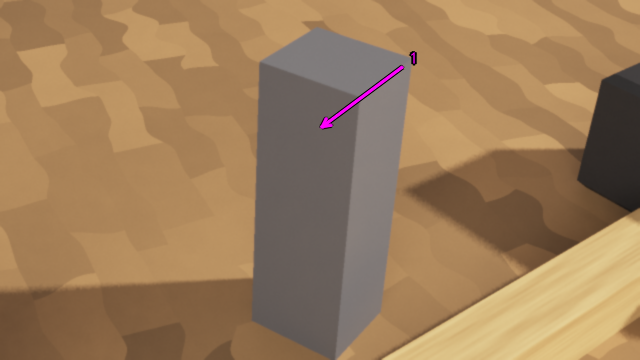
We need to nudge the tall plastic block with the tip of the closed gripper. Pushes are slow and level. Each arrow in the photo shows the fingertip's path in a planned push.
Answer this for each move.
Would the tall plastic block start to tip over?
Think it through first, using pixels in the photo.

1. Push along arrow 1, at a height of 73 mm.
Center of mass: (326, 199)
Path: (402, 67) to (322, 126)
The push is 73 mm up, and the edge of the base is 14 mm past the center of mass.
Tipping takes table friction over about 0.2, and most tables have more.
Answer: Yes.
